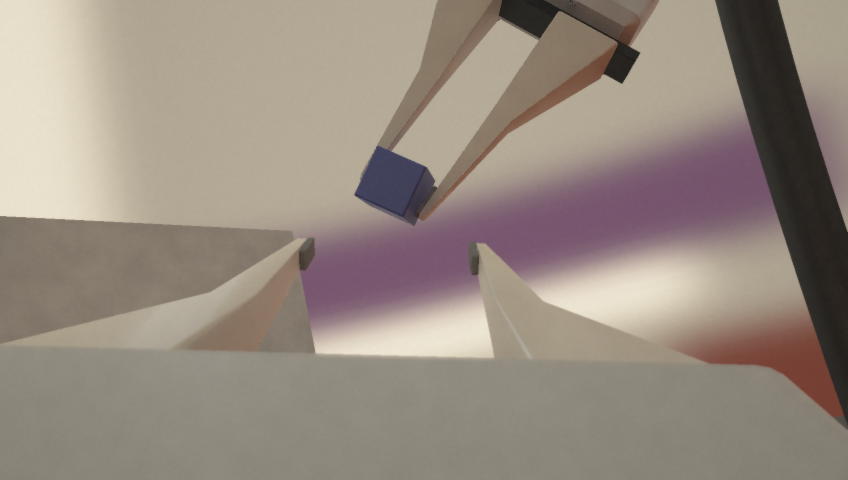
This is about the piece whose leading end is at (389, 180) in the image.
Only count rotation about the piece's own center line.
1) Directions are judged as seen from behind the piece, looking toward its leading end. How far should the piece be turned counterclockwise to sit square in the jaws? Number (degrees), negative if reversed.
+7
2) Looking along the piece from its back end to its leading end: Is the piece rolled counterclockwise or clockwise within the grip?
clockwise
